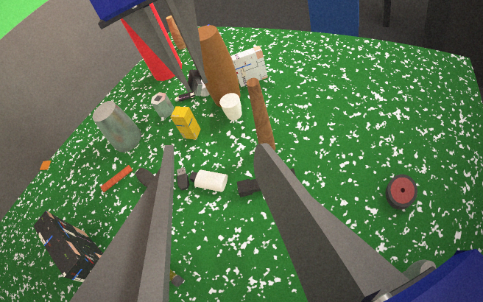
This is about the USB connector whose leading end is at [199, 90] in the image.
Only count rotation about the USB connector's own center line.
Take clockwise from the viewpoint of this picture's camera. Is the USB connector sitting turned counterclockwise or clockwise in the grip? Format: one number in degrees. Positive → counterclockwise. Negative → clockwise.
-32
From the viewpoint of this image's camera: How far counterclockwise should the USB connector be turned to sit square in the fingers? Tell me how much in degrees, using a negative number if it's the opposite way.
32
